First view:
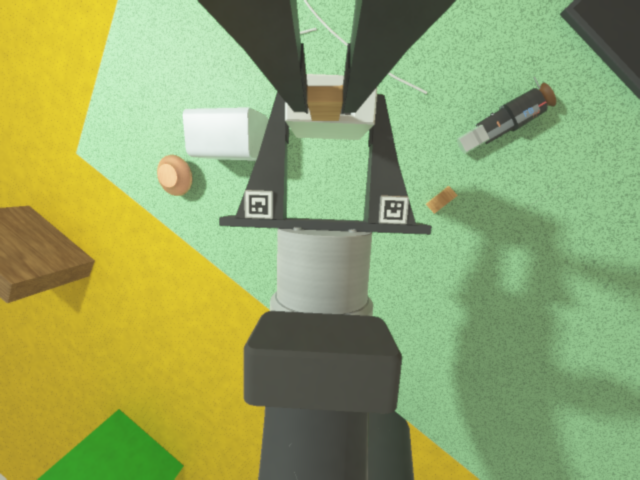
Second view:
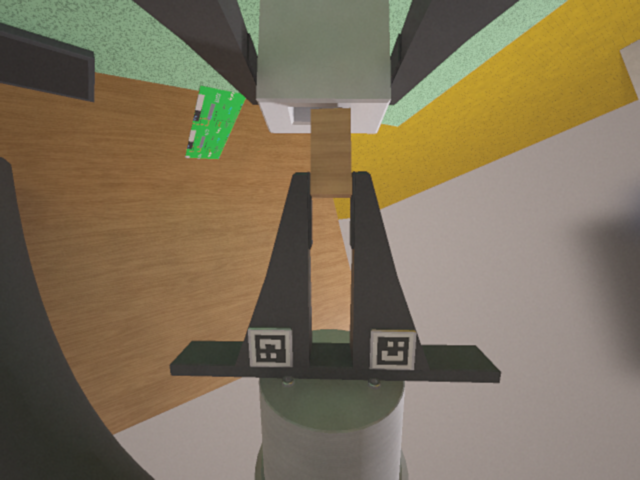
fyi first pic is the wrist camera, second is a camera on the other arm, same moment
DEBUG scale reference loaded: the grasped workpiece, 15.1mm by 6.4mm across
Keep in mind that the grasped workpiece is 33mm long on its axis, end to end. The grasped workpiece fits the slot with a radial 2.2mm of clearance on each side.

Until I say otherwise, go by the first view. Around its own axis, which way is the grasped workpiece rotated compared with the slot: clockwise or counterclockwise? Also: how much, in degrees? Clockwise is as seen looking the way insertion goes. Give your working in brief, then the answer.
Across its tip, its midline runs from (311, 114) to (339, 114)
Matched to the slot, that would run from (311, 114) to (338, 115)
So it's rolled about 2° counterclockwise
Final answer: 2° counterclockwise

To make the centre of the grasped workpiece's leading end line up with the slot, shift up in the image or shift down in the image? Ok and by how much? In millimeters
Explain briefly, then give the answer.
Tip at (325, 114), slot at (336, 103)
Gap along the axis ≈ 2.6 mm
Pushed straight in, it lands at (325, 115)
Its miss has a component of 12.5 px down in the image
Scale that way ≈ 1.97 px/mm
Offset = 12.5 / 1.97 = 6.3 mm
Final answer: 6.3 mm up

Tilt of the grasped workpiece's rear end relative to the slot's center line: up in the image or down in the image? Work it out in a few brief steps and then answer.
Tip at (325, 114)
30 mm back along its center line: (325, 95)
If it were straight, that would be at (325, 98)
The difference has a component of 2.5 px up in the image
At about 2.55 px/mm, that's 2.5 / 2.55 = 1.0 mm
Its rear end leans asin(1.0 / 30) = 2° that way, so its tip points down in the image
Final answer: Up

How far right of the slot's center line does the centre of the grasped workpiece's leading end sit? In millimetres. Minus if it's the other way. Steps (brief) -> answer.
Tip at (325, 114), slot at (336, 103)
Gap along the axis ≈ 2.6 mm
Pushed straight in, it lands at (325, 115)
Its miss has a component of 11.2 px left
Scale that way ≈ 1.8 px/mm
Offset = 11.2 / 1.8 = 6.2 mm
Final answer: -6.2
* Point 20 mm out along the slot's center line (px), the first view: (338, 91)
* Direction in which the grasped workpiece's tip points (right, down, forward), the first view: [0.02, -0.21, 0.98]
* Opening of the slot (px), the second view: (315, 116)
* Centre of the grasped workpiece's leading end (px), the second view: (330, 113)
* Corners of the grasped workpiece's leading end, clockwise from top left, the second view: (310, 108), (350, 107), (349, 116), (311, 118)
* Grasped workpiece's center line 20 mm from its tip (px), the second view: (331, 163)
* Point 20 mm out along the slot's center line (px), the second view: (314, 163)
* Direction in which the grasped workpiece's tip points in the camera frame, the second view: [-0.01, -1.00, 0.06]
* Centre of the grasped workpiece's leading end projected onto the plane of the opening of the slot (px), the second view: (330, 106)

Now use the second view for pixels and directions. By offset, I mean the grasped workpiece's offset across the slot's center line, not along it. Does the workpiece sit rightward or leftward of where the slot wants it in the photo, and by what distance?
Rightward, 6.0 mm

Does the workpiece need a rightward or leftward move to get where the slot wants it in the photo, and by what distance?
Leftward, 6.0 mm
